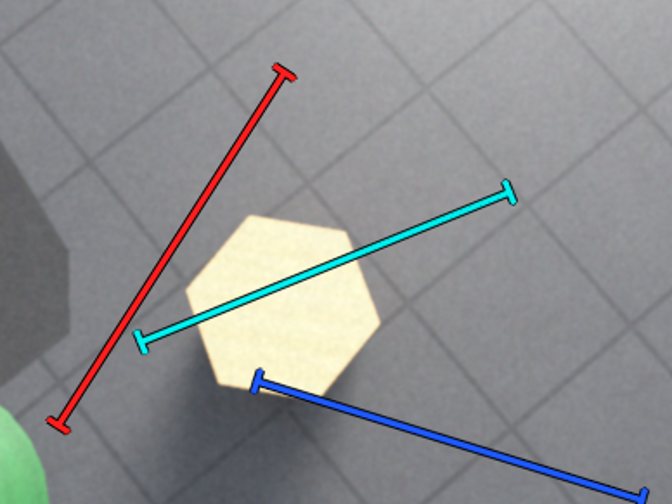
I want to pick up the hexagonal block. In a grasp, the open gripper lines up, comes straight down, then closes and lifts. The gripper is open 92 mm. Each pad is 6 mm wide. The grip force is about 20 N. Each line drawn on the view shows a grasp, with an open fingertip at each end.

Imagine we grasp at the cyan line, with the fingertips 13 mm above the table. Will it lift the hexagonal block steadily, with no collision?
Yes.
